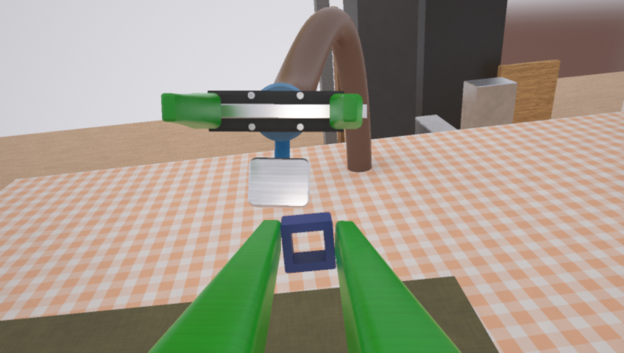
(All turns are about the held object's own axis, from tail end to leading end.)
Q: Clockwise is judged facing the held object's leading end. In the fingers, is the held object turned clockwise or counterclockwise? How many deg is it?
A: clockwise, 6°
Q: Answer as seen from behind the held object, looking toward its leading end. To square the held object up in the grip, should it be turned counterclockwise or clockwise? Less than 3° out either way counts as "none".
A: clockwise
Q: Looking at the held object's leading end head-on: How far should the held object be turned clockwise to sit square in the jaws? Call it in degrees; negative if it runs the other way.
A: -6
